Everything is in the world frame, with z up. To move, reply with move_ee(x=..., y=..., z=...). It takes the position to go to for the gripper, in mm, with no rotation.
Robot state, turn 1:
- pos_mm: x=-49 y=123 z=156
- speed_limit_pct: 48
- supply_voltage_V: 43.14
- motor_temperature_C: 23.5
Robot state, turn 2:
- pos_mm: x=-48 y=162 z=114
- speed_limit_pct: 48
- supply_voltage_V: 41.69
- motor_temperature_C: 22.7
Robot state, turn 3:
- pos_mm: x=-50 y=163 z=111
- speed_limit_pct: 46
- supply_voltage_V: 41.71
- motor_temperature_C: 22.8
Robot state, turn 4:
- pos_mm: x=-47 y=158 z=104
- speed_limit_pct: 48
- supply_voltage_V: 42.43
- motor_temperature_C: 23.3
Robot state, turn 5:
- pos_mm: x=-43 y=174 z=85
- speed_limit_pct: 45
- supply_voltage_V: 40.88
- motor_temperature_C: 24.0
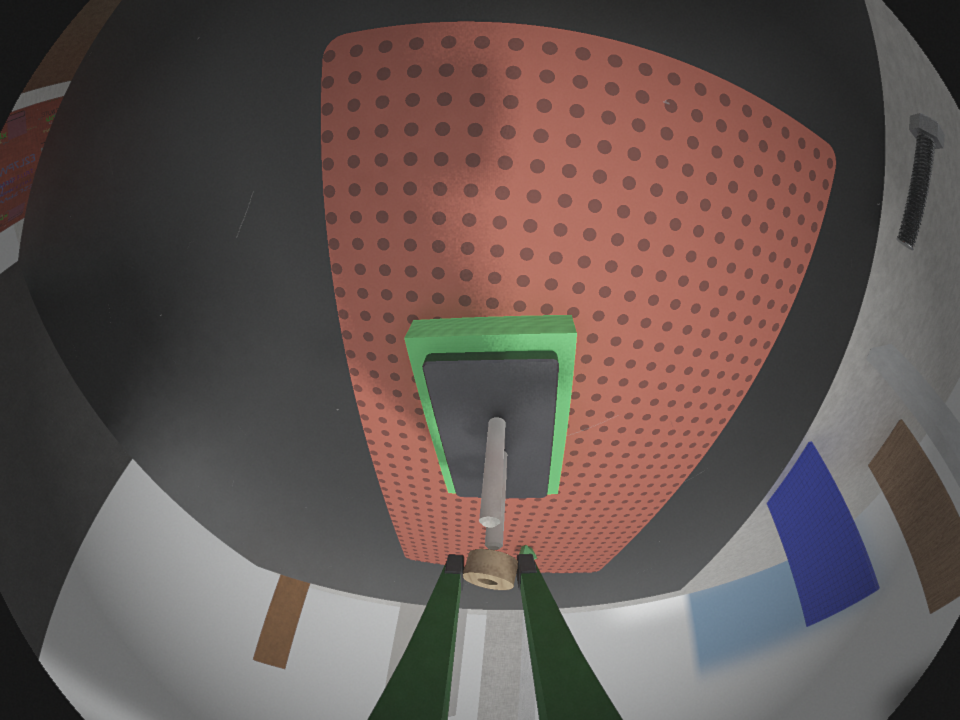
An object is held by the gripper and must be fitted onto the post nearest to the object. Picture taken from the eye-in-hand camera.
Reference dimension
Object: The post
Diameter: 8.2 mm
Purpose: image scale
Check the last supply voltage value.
40.88 V
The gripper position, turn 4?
x=-47 y=158 z=104
